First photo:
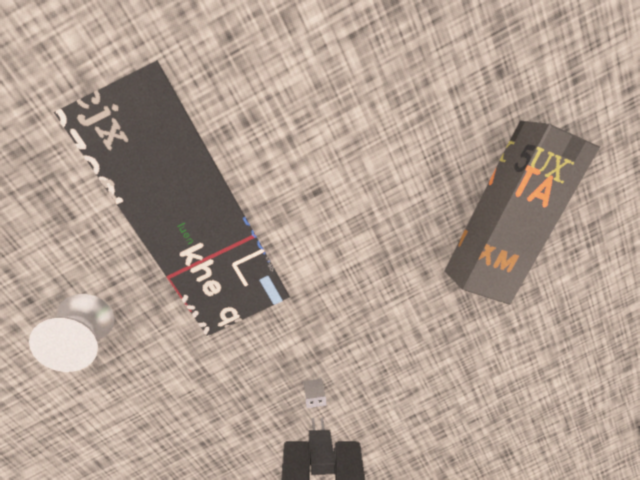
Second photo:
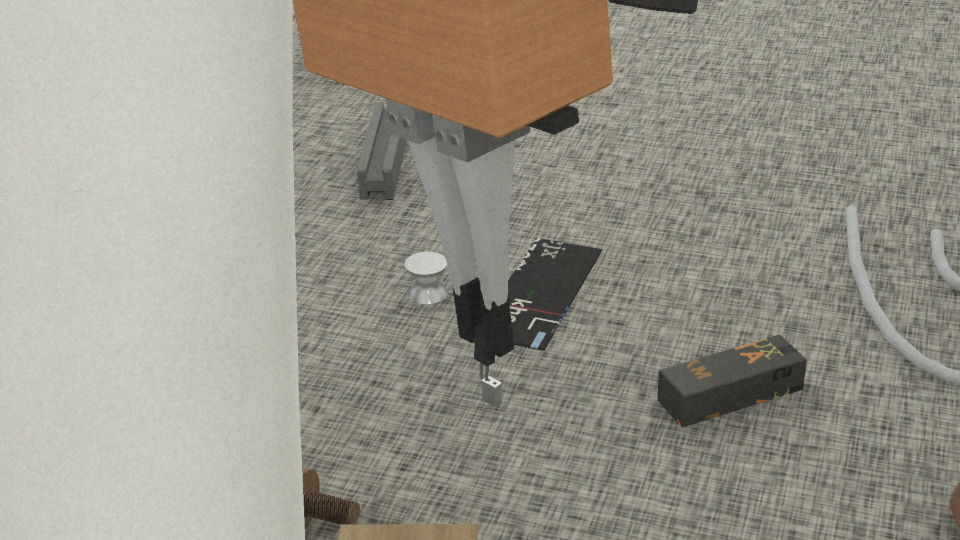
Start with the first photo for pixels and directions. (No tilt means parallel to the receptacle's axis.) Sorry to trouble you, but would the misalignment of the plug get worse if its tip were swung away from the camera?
Yes
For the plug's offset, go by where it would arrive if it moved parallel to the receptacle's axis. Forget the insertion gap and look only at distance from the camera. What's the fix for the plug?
Move it toward the camera.
